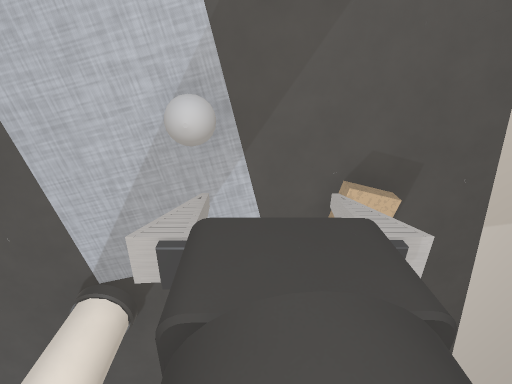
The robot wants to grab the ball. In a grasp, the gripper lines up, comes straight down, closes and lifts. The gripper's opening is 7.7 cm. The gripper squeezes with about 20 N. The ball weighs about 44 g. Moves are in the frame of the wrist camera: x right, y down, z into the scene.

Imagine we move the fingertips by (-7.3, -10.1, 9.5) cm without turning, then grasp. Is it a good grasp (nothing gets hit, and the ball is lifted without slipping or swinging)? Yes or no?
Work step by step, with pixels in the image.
Open fingertips: (150, 93) and (230, 94)
Their height above the table: 3.0 cm
Way in: clear.
The fingers overlap it by 1.0 cm from their tips.
They only catch its edge, so the first finger pushes it aside.
Answer: No
